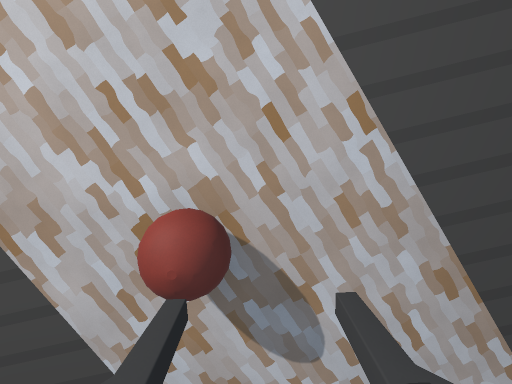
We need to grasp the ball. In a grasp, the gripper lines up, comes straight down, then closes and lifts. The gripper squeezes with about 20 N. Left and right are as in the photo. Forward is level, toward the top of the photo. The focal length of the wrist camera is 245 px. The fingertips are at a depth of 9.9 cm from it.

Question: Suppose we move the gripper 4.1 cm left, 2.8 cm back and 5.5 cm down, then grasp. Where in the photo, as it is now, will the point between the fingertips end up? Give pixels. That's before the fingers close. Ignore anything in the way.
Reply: [195, 292]

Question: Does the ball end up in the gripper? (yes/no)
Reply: no
